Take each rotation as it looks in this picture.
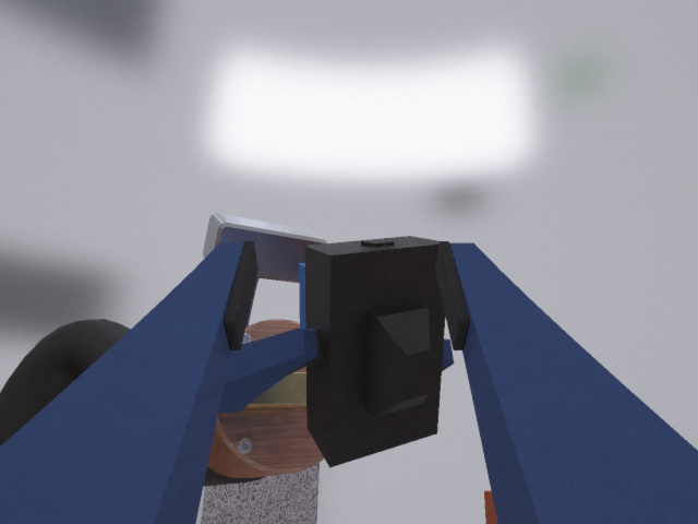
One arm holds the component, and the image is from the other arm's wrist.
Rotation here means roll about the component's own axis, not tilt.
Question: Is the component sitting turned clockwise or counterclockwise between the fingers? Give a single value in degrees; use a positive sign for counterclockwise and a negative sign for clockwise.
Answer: 14
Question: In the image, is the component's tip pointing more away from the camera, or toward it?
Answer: toward
